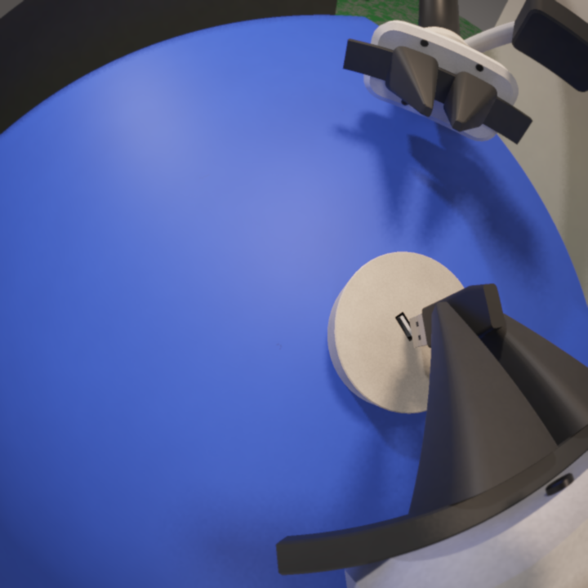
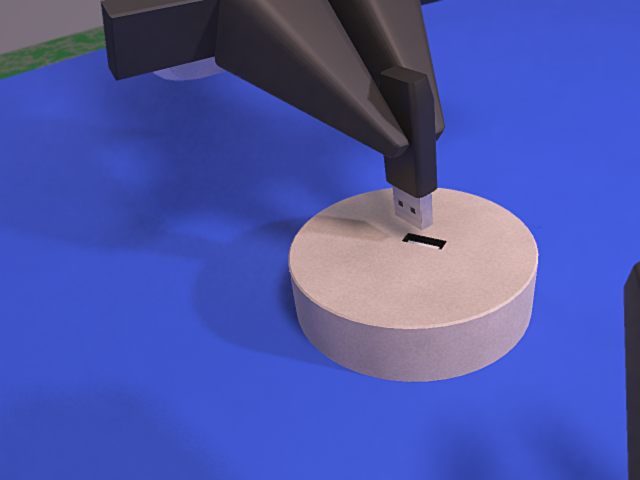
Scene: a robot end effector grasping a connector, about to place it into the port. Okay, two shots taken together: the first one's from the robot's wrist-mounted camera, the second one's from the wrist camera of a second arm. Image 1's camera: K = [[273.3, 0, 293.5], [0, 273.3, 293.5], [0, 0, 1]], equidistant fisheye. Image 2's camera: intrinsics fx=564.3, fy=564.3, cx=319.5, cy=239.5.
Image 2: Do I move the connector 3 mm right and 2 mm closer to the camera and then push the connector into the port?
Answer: Not yet. Tilt the connector's back end 2 degrees right and 4 degrees farther from the camera, pivoting on its leading end. Turn it 25 degrees counterclockwise, as seen from its back end. Then make that move, and slide it straight in.
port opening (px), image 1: [406, 326]
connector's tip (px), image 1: [415, 332]
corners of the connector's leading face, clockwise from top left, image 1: [408, 318], [417, 317], [422, 346], [413, 347]
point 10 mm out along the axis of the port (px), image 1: [416, 322]
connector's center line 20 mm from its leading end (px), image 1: [444, 323]
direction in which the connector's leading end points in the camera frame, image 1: [-0.11, 0.28, 0.95]
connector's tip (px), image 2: [413, 219]
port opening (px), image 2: [424, 241]
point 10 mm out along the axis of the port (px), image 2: [423, 212]
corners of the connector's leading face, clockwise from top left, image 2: [394, 215], [405, 208], [433, 224], [422, 231]
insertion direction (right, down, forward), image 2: [0.11, 0.83, 0.55]
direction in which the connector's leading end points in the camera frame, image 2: [0.15, 0.79, 0.59]
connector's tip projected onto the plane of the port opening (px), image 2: [414, 237]
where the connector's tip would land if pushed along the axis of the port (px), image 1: [409, 334]
